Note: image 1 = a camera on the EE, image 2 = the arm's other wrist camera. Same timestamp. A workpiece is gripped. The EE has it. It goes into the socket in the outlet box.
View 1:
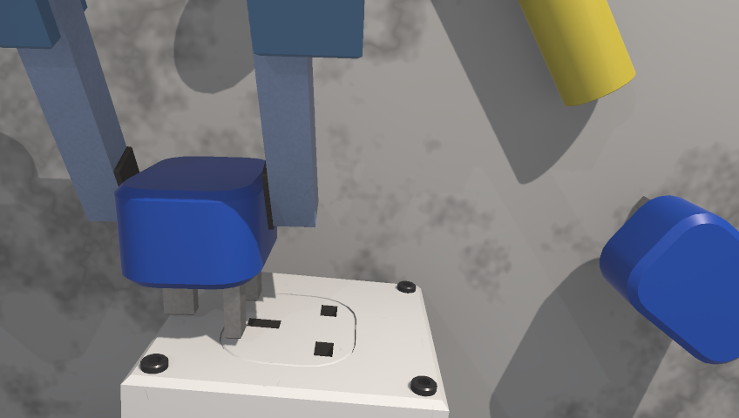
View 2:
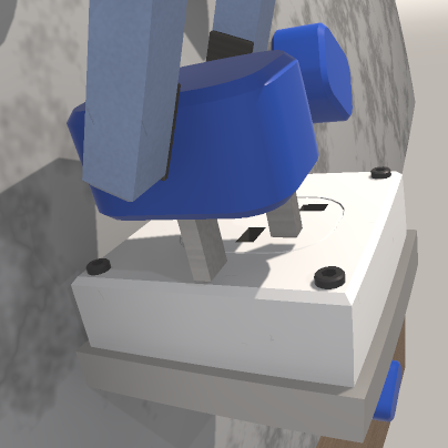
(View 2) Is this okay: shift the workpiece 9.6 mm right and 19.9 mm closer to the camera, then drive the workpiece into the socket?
Not yet. That move goes the wrong way. Swing the workpiece's back end 3.4 degrees farther from the camera, pivoting on its leading end. Move the workpiece 9.6 mm right and 19.9 mm farther from the camera. Then push it straight in.
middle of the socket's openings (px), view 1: (291, 325)
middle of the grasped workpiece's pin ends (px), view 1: (209, 313)
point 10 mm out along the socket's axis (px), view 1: (294, 291)
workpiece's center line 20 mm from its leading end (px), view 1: (206, 242)
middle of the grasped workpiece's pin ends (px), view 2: (226, 254)
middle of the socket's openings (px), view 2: (261, 222)
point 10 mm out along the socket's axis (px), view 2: (254, 184)
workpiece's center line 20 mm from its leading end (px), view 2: (203, 168)
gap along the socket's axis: 1.8 mm
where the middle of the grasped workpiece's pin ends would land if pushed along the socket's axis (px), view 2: (227, 262)
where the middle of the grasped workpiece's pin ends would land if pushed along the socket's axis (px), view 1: (209, 319)
